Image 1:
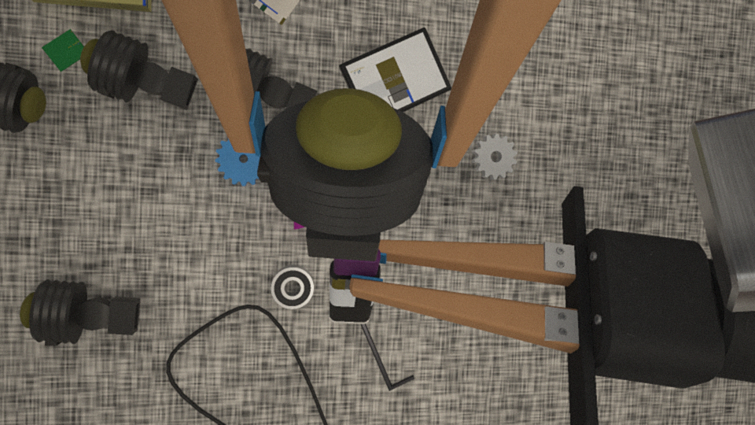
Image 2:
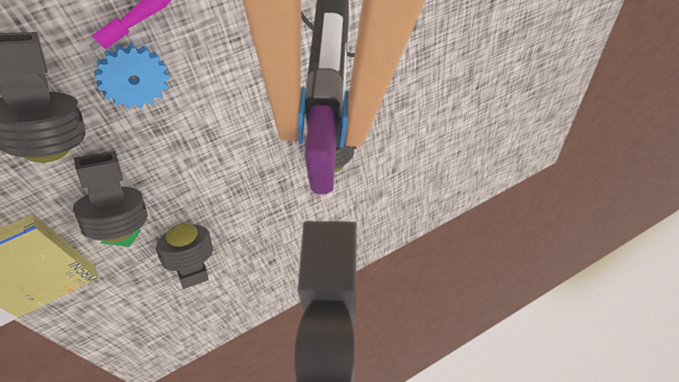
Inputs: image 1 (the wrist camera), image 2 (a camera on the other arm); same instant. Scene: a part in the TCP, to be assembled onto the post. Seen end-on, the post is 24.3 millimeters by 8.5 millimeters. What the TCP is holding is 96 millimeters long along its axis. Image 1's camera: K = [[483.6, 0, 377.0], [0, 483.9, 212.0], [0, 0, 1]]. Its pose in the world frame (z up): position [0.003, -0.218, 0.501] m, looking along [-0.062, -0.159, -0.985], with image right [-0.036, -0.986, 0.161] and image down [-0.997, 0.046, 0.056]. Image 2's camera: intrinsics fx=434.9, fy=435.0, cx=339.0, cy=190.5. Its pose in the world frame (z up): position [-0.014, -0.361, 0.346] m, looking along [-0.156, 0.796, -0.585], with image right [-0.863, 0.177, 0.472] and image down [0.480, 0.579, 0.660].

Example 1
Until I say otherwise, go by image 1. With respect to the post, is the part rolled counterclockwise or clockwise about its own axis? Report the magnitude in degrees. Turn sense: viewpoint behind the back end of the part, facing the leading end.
clockwise, 1°
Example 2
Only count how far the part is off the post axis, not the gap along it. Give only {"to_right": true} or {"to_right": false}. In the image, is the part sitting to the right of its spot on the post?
{"to_right": false}
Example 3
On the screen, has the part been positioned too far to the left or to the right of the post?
It has been positioned too far to the left.
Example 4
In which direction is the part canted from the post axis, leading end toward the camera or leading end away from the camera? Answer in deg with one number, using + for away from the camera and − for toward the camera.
1
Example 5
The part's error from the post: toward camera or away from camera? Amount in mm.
Toward camera, 5.3 mm.
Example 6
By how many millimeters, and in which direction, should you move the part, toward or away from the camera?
5.3 mm away from the camera
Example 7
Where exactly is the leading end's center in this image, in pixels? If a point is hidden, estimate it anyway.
(343, 243)
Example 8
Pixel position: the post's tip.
(357, 252)
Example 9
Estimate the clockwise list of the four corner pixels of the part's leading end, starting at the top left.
(311, 225), (377, 230), (376, 261), (307, 257)
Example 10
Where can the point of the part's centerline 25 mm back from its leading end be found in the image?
(344, 220)
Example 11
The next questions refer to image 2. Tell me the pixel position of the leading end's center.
(331, 244)
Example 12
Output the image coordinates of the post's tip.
(319, 178)
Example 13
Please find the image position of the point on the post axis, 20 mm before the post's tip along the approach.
(314, 229)
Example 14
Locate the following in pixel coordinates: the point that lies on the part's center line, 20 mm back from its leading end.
(329, 304)
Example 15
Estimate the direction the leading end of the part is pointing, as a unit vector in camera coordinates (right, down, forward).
[0.03, -0.83, 0.55]
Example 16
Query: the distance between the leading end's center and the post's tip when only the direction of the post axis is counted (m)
0.0213 m
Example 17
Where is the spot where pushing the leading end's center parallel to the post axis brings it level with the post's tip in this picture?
(335, 190)
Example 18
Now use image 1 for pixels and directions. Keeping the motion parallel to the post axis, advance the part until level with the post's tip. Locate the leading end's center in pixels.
(342, 260)
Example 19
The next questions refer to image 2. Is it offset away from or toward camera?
Away
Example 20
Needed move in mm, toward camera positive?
7.1 mm
